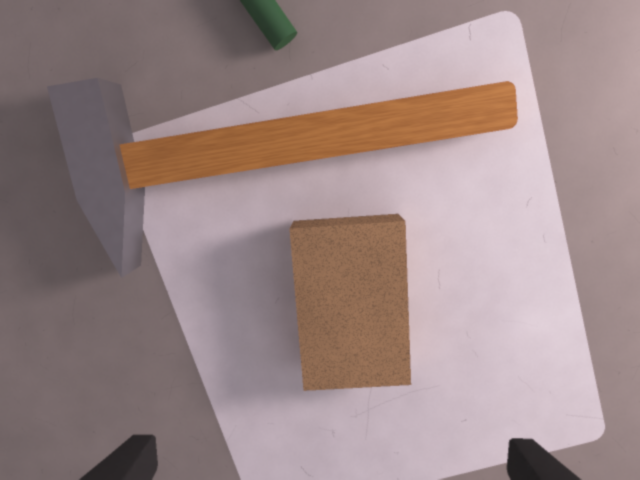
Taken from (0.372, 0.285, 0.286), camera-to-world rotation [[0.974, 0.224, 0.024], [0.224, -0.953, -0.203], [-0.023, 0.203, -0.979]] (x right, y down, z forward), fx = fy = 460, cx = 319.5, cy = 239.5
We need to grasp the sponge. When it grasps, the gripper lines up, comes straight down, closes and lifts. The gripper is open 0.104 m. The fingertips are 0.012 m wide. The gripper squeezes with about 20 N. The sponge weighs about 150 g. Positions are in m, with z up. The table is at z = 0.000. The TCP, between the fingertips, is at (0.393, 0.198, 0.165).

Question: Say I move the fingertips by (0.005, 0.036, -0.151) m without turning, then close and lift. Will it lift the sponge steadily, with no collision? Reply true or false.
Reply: true

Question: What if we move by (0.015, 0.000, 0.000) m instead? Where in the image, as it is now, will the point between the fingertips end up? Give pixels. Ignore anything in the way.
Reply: (380, 463)

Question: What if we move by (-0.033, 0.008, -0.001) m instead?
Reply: (228, 402)

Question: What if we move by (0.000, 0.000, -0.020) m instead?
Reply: (330, 413)

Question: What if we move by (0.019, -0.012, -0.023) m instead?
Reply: (375, 449)
